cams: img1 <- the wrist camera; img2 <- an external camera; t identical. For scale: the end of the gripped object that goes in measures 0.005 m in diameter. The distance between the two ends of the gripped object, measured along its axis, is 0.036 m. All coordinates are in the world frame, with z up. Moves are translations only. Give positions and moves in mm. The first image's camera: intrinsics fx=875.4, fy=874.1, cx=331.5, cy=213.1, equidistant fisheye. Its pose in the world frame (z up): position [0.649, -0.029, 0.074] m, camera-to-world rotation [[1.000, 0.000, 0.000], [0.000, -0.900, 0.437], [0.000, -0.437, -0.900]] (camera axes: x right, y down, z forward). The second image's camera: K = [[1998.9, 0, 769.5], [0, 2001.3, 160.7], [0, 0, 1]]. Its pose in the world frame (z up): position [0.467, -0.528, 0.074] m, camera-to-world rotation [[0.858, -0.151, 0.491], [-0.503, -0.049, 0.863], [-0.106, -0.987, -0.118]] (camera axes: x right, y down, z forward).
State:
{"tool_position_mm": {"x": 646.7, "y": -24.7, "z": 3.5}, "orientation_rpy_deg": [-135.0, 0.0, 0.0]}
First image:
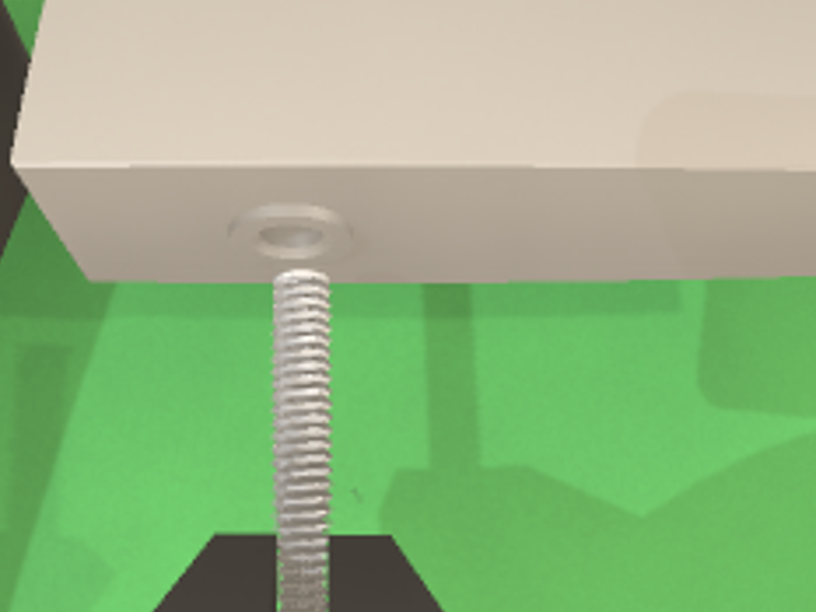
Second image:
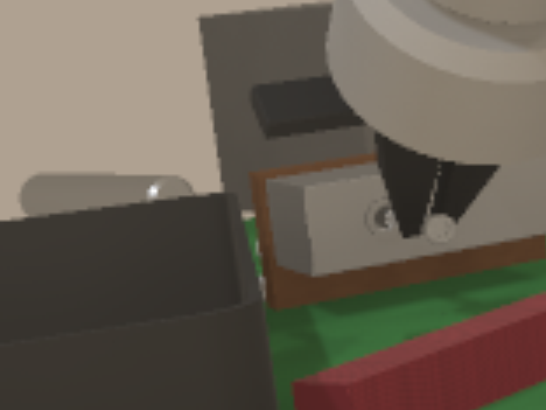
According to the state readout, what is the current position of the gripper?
{"x": 646.7, "y": -24.7, "z": 3.5}
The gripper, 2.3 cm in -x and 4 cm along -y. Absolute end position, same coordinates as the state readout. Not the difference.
{"x": 623.7, "y": -64.7, "z": 3.5}
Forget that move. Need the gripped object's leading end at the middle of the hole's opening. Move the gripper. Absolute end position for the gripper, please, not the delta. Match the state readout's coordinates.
{"x": 645.7, "y": -21.2, "z": 3.3}
